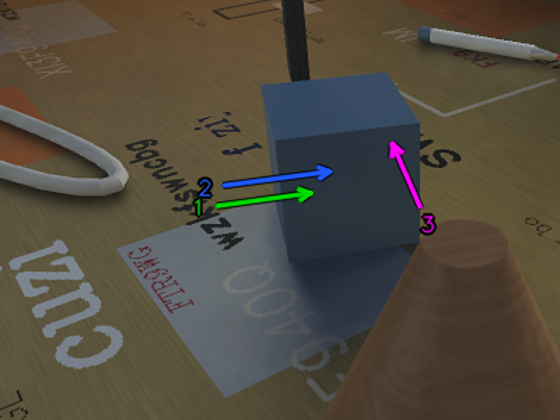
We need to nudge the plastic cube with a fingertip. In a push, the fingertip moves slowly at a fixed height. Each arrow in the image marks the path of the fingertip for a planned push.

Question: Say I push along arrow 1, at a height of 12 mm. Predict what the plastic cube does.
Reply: It slides along with almost no turn.
